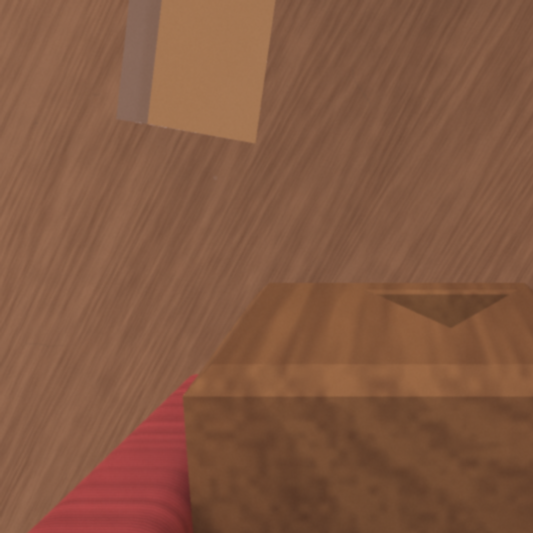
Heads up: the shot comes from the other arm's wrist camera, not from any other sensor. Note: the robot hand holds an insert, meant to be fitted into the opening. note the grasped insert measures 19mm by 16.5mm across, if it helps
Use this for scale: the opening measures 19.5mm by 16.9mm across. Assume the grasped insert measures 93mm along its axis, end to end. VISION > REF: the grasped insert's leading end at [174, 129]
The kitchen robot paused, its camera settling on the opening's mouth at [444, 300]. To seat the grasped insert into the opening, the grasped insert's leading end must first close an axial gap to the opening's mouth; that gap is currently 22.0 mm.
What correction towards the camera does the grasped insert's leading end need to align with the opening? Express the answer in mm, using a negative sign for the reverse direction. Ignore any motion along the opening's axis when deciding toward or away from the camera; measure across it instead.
7.5

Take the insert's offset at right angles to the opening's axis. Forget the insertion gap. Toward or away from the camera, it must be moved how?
Toward the camera

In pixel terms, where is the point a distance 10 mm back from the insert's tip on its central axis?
[184, 49]

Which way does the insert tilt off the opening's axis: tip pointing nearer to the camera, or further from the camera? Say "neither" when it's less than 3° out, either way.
nearer

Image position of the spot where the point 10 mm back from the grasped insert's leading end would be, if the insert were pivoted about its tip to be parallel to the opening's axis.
[168, 47]

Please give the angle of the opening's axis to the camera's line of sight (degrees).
75°

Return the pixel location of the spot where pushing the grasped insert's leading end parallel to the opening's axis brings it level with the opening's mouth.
[186, 294]

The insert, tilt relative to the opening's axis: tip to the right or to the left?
left

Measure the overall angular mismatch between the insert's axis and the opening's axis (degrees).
11°
